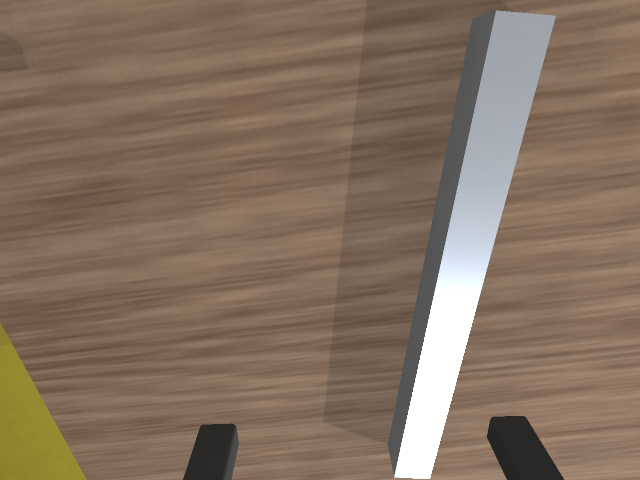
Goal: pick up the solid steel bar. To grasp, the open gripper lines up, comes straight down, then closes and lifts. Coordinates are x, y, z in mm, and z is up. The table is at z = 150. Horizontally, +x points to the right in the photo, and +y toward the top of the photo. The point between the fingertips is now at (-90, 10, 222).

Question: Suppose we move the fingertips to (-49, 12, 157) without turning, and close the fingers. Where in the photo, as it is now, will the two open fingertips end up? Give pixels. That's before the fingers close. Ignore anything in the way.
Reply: (366, 295) and (523, 290)

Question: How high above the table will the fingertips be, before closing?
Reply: 7 mm

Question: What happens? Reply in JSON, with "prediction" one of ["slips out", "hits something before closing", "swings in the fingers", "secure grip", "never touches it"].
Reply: {"prediction": "secure grip"}
